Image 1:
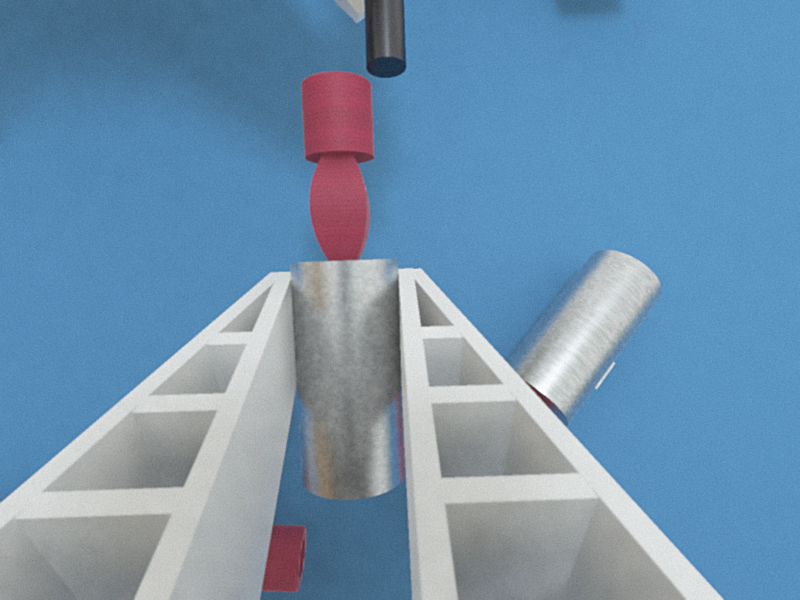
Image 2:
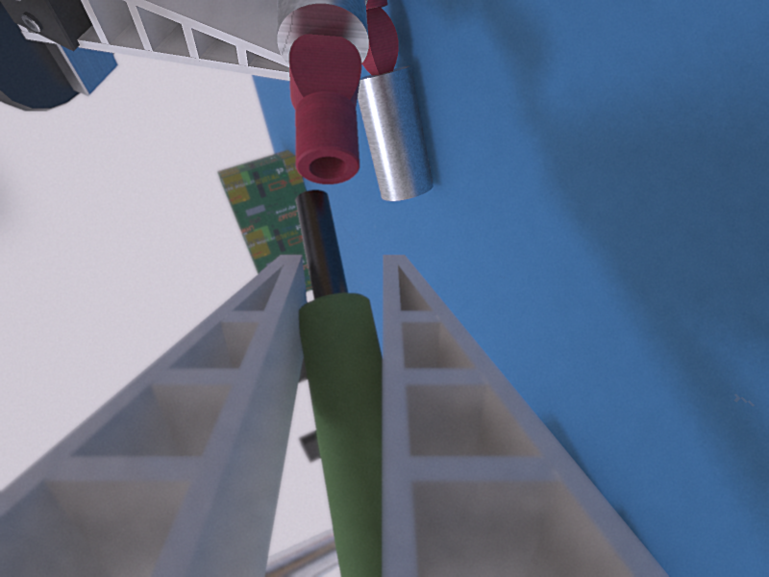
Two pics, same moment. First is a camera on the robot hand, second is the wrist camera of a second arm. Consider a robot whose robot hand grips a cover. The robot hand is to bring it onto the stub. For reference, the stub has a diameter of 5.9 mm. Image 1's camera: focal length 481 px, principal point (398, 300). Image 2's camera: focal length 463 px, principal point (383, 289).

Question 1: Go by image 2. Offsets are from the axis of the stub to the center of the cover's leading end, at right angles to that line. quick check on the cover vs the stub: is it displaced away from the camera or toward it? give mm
toward the camera, 7.2 mm
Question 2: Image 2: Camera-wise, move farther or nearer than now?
Farther
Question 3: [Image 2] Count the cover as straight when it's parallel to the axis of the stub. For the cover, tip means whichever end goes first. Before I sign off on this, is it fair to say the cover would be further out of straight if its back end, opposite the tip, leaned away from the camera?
Yes
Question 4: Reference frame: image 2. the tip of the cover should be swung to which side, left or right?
right
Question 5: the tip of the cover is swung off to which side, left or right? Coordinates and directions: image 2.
left
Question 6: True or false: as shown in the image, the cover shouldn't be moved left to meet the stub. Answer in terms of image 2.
False
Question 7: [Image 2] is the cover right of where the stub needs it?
yes
